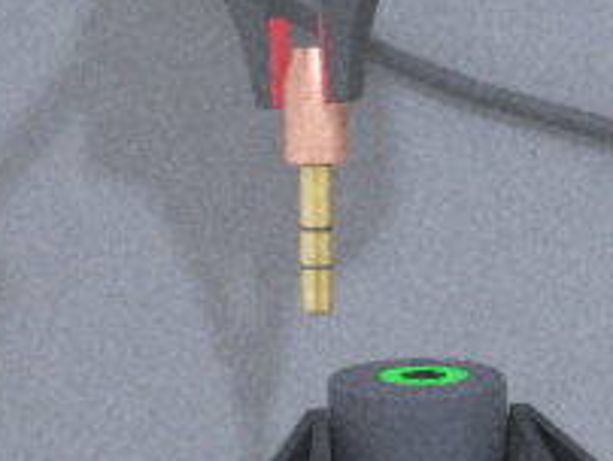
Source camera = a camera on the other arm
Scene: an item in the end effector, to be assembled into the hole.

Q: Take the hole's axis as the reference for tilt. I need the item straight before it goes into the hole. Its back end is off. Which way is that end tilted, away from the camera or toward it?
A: Toward the camera.
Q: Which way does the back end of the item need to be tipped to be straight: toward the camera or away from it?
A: The back end needs to be tipped away from the camera.
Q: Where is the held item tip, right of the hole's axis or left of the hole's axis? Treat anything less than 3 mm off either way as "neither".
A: Left
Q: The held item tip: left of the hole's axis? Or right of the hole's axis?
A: Left
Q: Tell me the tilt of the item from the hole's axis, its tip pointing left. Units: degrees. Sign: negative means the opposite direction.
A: 1
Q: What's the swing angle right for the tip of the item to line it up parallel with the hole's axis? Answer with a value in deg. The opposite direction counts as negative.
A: 1
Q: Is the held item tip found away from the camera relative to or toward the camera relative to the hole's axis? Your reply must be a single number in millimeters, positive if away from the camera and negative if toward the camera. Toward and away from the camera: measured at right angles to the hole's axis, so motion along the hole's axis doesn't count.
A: 55.0
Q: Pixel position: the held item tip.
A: (317, 312)
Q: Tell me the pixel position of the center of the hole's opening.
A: (423, 375)
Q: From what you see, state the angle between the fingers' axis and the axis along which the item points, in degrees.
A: 4°
